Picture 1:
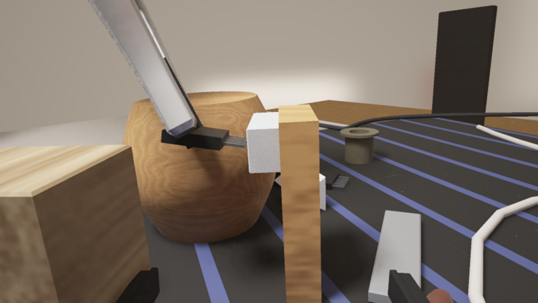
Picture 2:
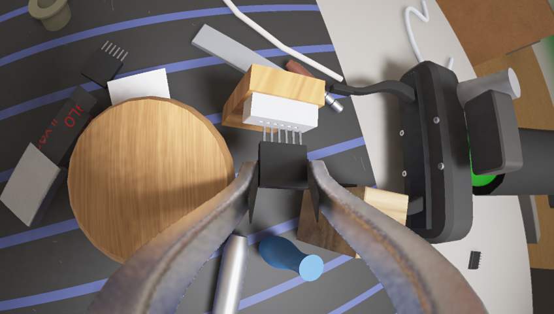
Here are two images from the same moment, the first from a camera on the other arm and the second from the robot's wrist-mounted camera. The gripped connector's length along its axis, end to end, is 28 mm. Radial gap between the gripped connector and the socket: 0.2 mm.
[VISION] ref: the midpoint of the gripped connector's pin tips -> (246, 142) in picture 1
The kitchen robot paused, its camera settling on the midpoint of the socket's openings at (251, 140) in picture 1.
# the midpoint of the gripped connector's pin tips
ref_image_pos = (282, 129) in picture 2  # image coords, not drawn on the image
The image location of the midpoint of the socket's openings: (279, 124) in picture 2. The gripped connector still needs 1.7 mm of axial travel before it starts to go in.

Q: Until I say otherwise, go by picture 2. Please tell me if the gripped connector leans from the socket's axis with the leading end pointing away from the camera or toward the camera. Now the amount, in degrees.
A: Away, 10°

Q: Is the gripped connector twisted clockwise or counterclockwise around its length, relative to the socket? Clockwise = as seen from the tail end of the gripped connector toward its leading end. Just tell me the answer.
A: Counterclockwise

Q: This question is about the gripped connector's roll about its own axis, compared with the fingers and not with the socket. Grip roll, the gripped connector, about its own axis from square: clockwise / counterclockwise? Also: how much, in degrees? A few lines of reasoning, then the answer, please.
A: Across its leading end, its midline runs from (263, 126) to (300, 131)
Square in the fingers, that would run from (262, 129) to (302, 128)
So it's rolled about 18° clockwise
Final answer: Clockwise, 18°

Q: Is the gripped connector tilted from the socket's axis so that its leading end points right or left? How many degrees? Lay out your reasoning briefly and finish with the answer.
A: Leading end at (282, 129)
20 mm back along its center line: (283, 169)
If it were straight, that would be at (279, 171)
The difference has a component of 3.3 px right
At about 2.21 px/mm, that's 3.3 / 2.21 = 1.5 mm
Its tail end leans asin(1.5 / 20) = 4° that way, so its leading end points left
Final answer: Left, 4°

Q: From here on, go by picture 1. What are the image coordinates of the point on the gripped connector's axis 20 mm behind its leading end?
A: (192, 135)

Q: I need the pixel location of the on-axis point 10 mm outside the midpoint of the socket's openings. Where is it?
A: (224, 141)

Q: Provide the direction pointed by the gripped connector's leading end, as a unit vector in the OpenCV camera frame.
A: [0.99, 0.14, 0.02]

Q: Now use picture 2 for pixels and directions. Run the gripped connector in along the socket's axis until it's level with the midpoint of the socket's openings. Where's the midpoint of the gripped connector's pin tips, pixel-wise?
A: (282, 125)

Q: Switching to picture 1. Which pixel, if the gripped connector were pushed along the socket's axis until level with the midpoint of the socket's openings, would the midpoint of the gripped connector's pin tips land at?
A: (251, 142)
